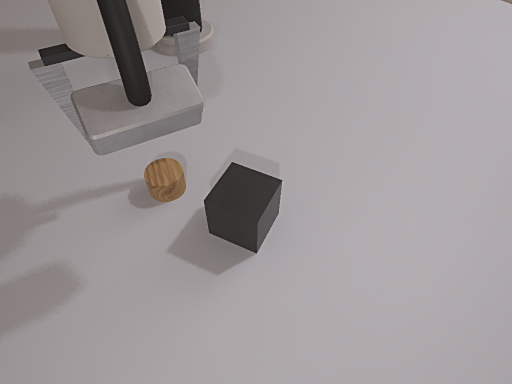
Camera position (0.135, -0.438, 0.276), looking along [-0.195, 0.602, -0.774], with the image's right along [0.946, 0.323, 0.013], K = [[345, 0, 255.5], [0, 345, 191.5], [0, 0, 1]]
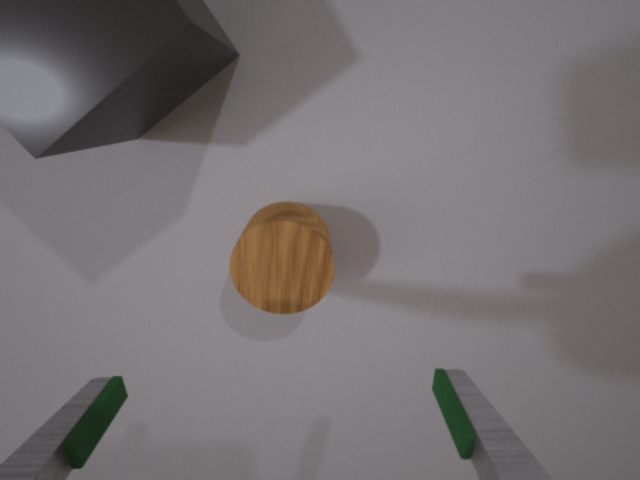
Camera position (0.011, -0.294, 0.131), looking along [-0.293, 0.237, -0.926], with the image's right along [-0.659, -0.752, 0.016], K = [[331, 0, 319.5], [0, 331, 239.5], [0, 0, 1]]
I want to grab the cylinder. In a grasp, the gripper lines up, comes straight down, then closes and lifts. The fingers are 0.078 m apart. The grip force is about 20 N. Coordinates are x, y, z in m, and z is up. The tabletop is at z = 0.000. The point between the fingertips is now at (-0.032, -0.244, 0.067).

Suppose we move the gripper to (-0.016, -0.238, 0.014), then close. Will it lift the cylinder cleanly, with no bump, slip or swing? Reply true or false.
true

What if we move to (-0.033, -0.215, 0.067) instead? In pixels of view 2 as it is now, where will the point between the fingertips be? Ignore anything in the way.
(204, 438)

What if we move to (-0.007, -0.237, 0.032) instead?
(221, 270)

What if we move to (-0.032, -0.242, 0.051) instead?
(278, 345)

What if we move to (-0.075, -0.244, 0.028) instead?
(362, 367)
